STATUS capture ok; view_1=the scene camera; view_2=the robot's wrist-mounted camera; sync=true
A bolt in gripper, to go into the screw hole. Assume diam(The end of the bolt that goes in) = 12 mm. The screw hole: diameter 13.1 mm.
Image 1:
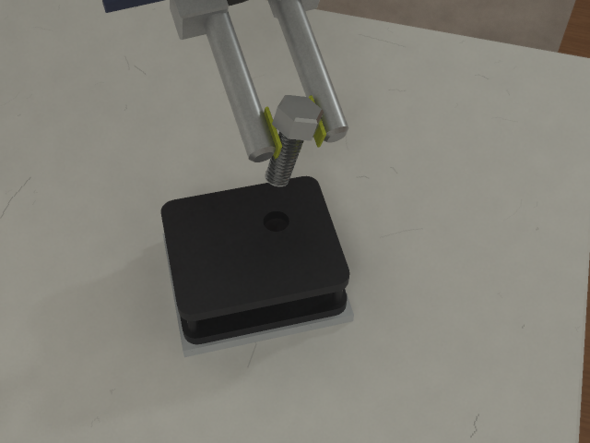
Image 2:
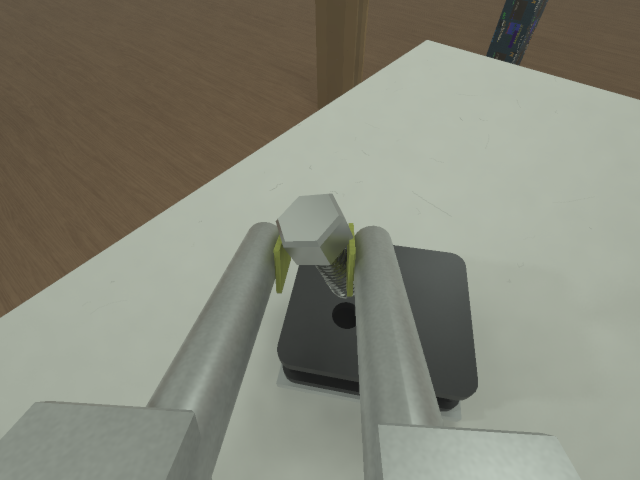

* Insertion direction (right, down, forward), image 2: [0.02, 0.62, 0.79]

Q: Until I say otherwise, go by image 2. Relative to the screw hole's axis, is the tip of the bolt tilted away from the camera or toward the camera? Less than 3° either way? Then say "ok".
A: Away

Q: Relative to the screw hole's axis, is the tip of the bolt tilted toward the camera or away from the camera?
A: Away
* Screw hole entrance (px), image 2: (346, 315)
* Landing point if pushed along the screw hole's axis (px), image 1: (277, 218)
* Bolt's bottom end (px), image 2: (346, 284)
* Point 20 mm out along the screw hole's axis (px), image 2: (348, 293)
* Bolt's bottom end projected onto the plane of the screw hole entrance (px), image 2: (343, 318)
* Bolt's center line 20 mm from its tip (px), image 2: (330, 257)
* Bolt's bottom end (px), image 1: (276, 179)
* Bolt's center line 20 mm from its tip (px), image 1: (288, 146)
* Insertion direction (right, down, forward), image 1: [0.00, 0.62, 0.79]
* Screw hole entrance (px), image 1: (276, 221)

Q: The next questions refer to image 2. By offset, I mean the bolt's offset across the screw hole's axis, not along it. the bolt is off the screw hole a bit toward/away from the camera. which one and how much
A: toward, 1.6 mm

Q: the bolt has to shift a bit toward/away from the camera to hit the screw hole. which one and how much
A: away, 1.6 mm

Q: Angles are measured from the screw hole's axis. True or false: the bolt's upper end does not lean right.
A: true

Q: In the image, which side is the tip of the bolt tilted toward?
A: Right
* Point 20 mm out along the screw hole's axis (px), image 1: (275, 195)
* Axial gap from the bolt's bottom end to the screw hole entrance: 29.6 mm
